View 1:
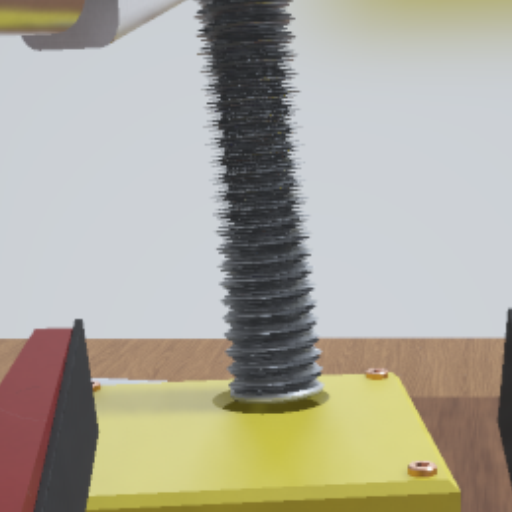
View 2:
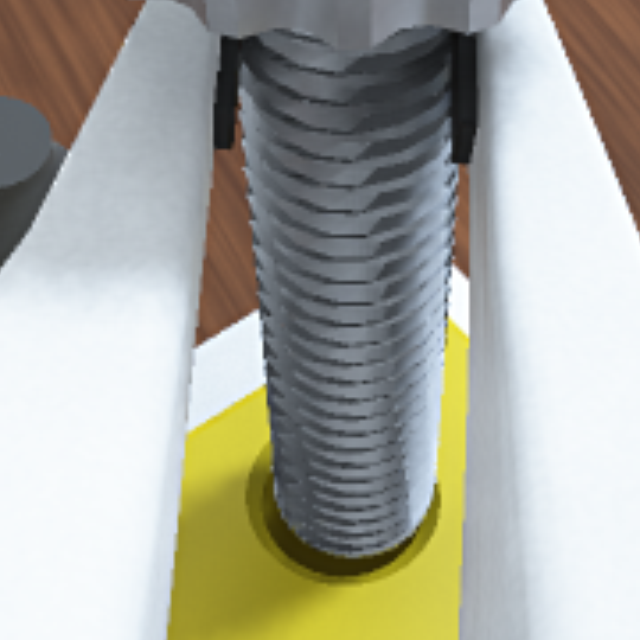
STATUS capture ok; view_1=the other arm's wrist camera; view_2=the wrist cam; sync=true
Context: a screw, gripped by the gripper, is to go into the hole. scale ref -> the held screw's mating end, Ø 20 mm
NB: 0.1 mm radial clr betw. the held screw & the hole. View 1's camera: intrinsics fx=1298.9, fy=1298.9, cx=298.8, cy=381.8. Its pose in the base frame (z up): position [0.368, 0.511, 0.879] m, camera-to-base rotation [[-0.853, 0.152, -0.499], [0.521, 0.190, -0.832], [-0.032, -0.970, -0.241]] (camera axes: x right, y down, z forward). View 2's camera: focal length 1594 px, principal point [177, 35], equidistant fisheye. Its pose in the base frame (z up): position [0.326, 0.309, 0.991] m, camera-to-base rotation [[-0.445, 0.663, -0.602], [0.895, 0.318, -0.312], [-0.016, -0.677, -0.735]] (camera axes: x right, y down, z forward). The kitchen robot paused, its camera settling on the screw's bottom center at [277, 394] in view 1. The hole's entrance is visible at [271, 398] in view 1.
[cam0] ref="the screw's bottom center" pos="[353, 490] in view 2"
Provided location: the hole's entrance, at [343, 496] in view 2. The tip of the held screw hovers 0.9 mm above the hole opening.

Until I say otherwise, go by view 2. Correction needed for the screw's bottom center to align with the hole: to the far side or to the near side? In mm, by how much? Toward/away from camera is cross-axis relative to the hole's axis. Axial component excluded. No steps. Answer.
1 mm to the near side
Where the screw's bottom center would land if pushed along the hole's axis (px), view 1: [277, 398]
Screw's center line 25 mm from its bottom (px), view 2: [354, 386]
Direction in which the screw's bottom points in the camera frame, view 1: [0.08, 0.98, 0.18]
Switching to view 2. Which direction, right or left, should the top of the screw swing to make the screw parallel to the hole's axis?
Right
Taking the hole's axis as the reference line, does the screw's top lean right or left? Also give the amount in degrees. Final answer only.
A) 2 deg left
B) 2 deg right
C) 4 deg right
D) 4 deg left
D
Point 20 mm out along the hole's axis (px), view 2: [356, 419]
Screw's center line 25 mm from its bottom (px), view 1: [266, 273]
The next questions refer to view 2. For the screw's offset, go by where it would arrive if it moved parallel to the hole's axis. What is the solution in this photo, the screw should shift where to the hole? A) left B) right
A
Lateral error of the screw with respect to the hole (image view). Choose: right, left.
Right
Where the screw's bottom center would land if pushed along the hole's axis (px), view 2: [353, 493]
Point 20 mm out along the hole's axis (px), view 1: [267, 302]
